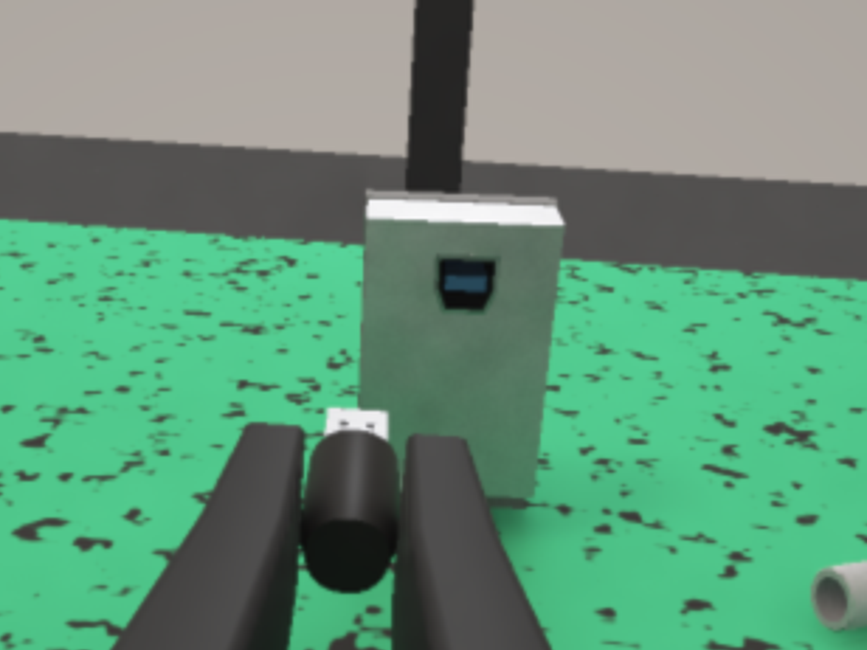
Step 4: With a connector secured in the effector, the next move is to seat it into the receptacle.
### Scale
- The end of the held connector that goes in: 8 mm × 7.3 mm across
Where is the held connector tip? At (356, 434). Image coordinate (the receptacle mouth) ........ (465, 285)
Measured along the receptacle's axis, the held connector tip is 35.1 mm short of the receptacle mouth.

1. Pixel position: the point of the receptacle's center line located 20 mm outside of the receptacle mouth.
(472, 323)
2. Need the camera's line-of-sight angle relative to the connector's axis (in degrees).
22 degrees
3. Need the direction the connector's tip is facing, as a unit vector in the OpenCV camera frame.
[0.03, -0.47, 0.88]
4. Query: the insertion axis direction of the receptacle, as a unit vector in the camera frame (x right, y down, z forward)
[0.03, -0.47, 0.88]
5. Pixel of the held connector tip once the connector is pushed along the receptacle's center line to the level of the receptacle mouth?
(362, 352)
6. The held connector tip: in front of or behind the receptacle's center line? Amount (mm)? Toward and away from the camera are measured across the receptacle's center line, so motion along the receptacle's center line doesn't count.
behind, 10 mm
